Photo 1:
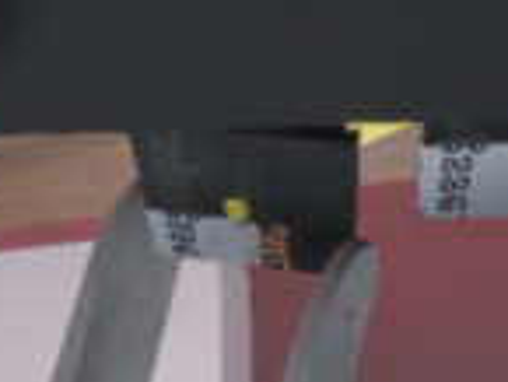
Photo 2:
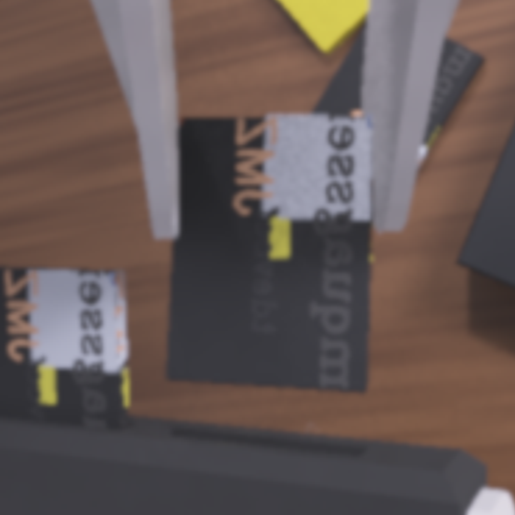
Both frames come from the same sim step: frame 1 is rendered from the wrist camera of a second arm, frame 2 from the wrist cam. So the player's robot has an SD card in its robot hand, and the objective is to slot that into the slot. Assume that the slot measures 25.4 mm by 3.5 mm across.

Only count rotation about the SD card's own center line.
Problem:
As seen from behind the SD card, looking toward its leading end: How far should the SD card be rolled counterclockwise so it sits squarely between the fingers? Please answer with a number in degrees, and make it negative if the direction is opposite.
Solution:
16
